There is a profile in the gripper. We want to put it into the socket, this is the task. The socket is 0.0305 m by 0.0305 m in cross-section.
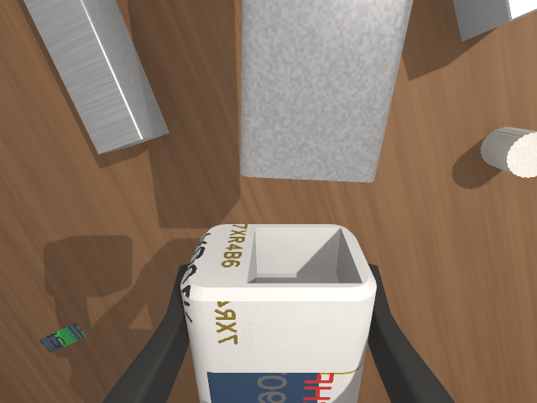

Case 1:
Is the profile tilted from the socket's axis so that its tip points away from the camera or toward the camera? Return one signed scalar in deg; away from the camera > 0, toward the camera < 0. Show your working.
If it were straight, the profile would be seen about 74° from end-on
It's seen about 73° from end-on
Its tail end leans 74 - 73 = 1° toward the camera, so its tip points away from the camera
Answer: 1
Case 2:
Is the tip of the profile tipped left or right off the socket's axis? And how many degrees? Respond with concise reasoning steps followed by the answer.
Tip at (301, 159)
30 mm back along its center line: (315, 26)
If it were straight, that would be at (305, 26)
The difference has a component of 9.1 px right
At about 4.59 px/mm, that's 9.1 / 4.59 = 2.0 mm
Its tail end leans asin(2.0 / 30) = 4° that way, so its tip points left
Answer: left, 4 degrees
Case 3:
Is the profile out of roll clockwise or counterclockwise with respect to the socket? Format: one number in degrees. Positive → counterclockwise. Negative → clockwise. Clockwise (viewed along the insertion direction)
3
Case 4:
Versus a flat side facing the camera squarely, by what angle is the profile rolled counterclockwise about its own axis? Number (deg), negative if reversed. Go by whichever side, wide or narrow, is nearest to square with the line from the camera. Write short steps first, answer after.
Across its tip, its midline runs from (243, 156) to (357, 161)
Square to the camera, that would run from (245, 153) to (359, 164)
So it's rolled about 8° counterclockwise
Answer: 8
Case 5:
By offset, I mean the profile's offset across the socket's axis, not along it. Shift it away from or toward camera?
Away
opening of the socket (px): (300, 251)
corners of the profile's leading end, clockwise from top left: (246, 141), (344, 147), (376, 182), (239, 176)
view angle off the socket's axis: 57 degrees
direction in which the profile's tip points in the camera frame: [-0.06, 0.90, 0.43]
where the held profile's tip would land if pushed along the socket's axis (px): (298, 255)
